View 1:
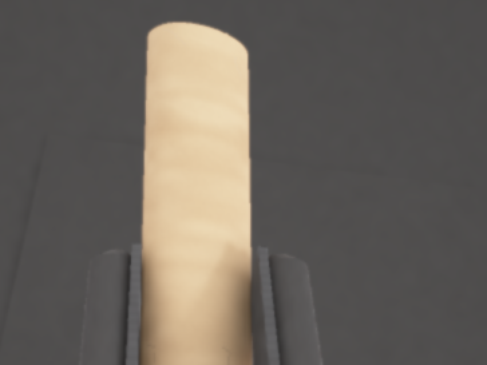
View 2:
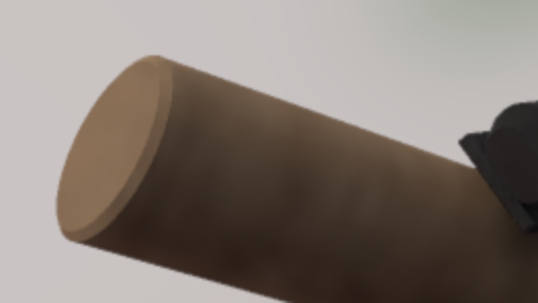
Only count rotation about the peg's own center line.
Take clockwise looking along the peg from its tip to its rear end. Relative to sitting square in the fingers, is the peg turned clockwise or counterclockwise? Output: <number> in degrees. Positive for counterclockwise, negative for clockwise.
22

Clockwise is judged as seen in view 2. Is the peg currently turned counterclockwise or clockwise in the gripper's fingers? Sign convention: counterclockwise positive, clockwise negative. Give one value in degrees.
22

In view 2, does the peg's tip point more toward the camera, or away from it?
toward

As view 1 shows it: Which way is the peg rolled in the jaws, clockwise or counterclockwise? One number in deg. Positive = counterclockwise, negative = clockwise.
-22
